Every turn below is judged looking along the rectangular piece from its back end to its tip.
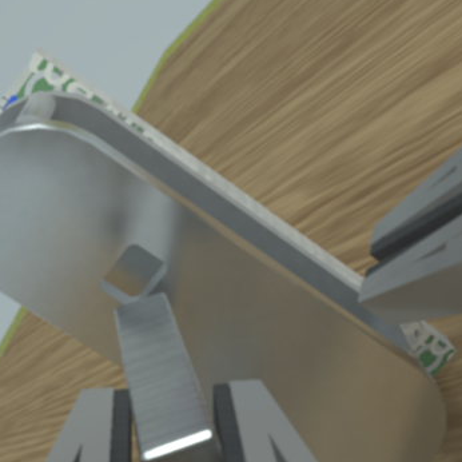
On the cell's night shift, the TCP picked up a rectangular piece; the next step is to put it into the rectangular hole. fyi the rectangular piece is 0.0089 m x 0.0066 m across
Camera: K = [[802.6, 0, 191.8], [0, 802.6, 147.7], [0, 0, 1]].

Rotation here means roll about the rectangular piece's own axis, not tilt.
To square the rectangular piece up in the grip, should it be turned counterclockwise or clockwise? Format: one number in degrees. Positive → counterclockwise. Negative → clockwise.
-15
